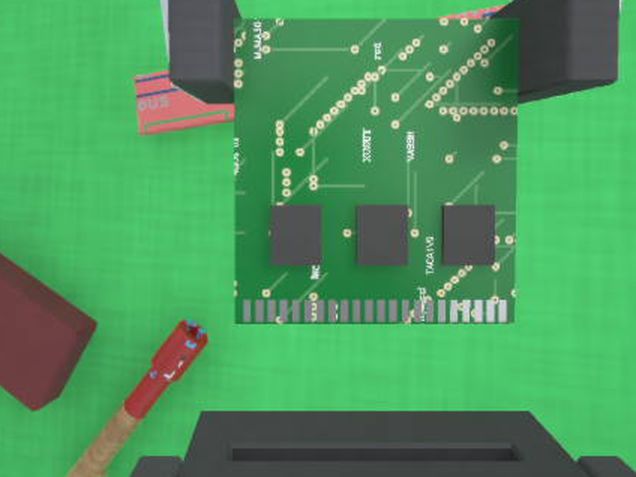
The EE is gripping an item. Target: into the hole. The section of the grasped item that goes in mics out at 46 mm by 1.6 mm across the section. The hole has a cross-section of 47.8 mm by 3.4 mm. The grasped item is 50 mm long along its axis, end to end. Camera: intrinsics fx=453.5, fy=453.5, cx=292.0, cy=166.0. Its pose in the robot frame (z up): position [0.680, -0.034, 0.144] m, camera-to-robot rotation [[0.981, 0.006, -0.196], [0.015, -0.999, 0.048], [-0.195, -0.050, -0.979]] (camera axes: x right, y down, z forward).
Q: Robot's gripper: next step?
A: It's lined up and straight, so push it straight in.
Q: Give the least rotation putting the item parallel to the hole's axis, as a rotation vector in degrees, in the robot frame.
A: [0, 0, 0]
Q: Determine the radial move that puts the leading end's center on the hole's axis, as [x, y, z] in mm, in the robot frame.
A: [0.0, 0.0, 0.0]
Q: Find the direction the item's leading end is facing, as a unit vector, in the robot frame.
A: [0.00, -1.00, -0.08]
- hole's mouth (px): [373, 451]
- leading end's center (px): [373, 322]
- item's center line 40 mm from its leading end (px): [375, 80]
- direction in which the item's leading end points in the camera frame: [0.00, 1.00, 0.03]
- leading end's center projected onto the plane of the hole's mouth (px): [373, 451]
